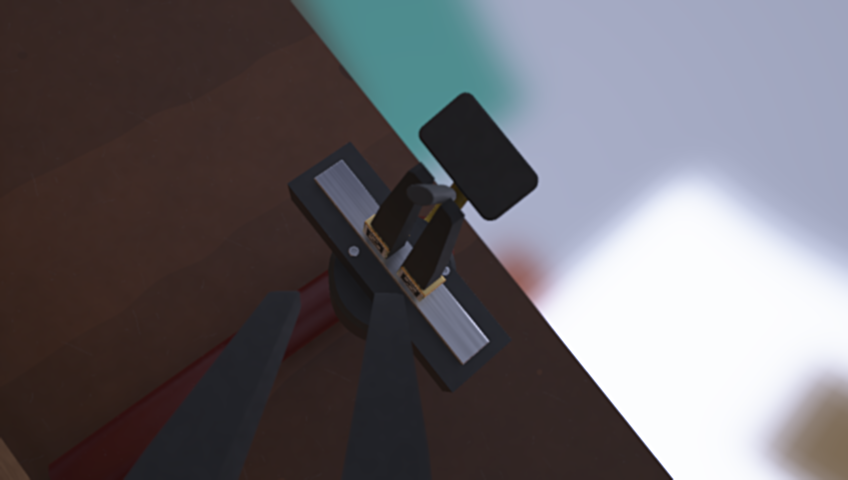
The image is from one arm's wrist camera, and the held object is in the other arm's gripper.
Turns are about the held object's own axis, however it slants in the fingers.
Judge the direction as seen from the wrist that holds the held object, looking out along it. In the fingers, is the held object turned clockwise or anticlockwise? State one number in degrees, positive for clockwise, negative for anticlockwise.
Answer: +28
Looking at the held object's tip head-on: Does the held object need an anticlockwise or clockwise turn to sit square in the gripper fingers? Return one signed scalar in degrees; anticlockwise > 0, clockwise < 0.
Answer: -28
